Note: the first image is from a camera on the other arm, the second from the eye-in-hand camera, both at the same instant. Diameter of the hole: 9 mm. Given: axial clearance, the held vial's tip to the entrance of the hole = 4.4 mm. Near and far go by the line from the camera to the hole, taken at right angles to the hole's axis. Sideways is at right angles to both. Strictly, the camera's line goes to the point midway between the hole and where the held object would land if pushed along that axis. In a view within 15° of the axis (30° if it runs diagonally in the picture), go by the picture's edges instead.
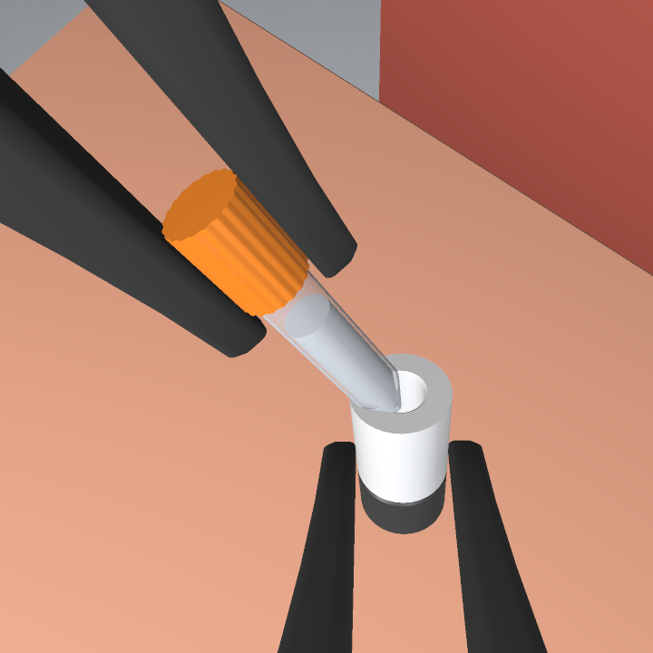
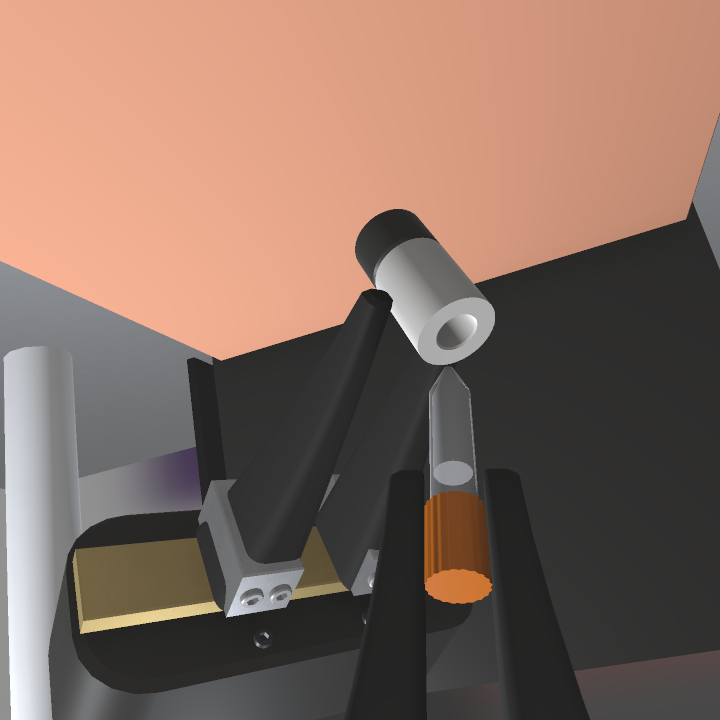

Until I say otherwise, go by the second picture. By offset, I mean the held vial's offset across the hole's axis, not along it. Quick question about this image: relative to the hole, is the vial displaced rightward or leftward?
It's displaced leftward.
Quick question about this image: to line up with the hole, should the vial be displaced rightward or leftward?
It should be displaced rightward.
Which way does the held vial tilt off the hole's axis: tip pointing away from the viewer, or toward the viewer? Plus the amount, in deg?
away, 16°
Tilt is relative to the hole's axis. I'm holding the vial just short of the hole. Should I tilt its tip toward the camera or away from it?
Toward the camera.
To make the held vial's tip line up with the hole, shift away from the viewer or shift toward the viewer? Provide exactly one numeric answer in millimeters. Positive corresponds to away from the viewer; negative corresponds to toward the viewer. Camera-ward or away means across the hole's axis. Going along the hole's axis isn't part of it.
-3
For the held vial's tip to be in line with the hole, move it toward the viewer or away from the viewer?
toward
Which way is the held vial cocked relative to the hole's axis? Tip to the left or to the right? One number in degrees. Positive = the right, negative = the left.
+21
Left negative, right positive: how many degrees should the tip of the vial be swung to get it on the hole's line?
-21°
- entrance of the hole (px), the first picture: (400, 391)
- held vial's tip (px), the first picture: (395, 406)
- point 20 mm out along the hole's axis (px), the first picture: (398, 310)
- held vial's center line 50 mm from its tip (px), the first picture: (199, 205)
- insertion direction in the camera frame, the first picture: [0.09, 0.72, 0.69]
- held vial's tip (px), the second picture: (448, 369)
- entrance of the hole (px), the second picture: (456, 332)
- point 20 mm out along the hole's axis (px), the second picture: (505, 397)
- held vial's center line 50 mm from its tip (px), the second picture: (458, 585)
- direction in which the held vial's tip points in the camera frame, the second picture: [0.06, -0.66, 0.75]
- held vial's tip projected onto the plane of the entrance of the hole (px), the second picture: (439, 356)
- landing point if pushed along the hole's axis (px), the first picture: (396, 422)
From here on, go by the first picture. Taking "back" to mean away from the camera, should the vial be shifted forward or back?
back
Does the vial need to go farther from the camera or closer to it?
Farther from the camera, by 7 mm.
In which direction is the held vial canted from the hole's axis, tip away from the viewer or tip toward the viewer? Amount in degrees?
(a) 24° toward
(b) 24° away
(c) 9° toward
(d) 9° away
d
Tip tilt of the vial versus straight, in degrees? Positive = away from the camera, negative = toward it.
+9°
